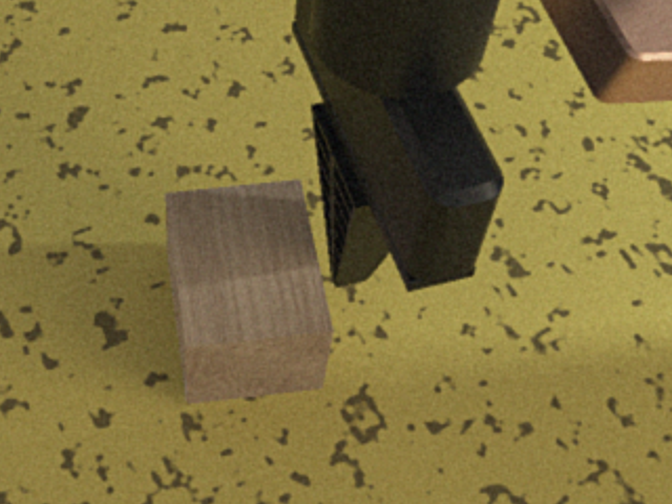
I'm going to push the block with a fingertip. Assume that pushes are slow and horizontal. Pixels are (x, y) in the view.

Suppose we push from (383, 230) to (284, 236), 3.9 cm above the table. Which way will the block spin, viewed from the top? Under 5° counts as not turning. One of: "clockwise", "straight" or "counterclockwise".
counterclockwise

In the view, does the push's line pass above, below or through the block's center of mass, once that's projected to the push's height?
Above it
